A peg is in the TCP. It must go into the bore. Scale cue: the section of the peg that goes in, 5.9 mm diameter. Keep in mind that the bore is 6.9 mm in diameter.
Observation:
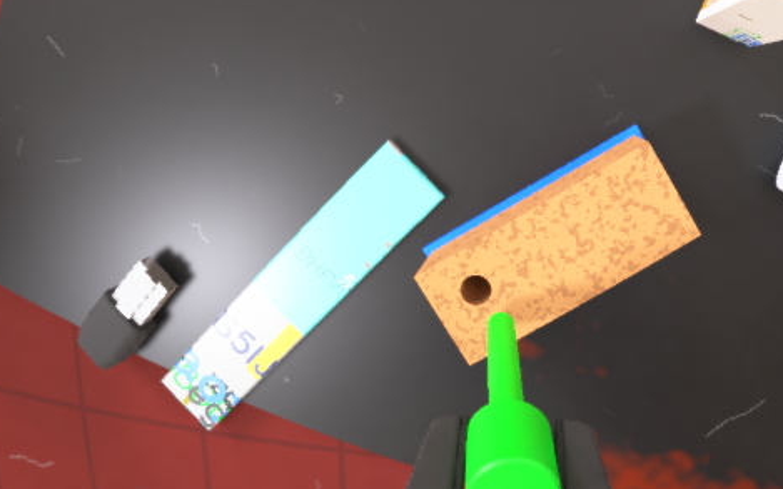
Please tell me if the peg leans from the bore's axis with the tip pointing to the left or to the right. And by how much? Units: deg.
Left, 6 degrees

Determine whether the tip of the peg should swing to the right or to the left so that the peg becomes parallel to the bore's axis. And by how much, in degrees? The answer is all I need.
Right, 6 degrees

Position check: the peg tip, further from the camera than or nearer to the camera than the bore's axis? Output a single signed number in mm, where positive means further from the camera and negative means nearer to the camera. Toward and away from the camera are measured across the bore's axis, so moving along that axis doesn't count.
+4.5

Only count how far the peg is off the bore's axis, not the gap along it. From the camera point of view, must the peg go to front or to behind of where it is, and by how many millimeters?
To front, 4.5 mm

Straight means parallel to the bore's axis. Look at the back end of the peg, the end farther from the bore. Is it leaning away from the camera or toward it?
Away
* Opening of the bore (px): x=475, y=290
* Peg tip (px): x=500, y=324
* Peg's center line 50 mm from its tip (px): x=509, y=446
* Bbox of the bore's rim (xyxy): [460, 275, 491, 305]
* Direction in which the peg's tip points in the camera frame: [-0.08, -0.16, 0.98]
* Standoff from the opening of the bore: 5.6 mm
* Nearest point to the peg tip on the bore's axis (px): x=473, y=296
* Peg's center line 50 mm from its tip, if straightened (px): x=483, y=419
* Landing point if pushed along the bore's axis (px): x=502, y=317
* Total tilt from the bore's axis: 7 degrees
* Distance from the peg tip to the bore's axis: 8.4 mm
